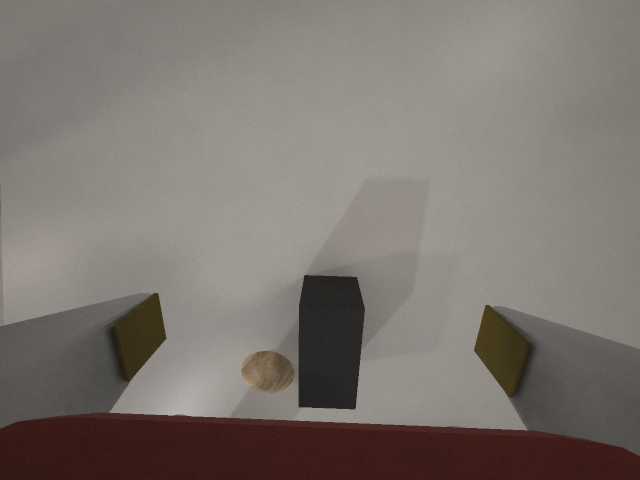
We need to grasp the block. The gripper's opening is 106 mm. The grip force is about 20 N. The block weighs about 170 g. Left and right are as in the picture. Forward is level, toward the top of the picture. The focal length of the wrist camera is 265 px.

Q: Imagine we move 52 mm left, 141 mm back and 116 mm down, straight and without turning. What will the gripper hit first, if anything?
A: The block

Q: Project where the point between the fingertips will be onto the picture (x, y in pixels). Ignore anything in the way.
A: (265, 376)

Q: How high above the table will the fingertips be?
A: 10 mm

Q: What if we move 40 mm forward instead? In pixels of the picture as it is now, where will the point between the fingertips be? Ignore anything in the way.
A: (319, 204)

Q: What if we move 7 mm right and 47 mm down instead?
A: (335, 265)

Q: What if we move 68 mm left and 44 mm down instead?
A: (184, 266)

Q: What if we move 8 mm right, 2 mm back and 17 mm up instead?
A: (347, 366)

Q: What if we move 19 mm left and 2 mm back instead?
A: (262, 325)

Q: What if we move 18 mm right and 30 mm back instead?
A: (368, 392)

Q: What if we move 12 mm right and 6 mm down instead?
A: (354, 313)

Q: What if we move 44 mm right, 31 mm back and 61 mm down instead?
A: (397, 305)
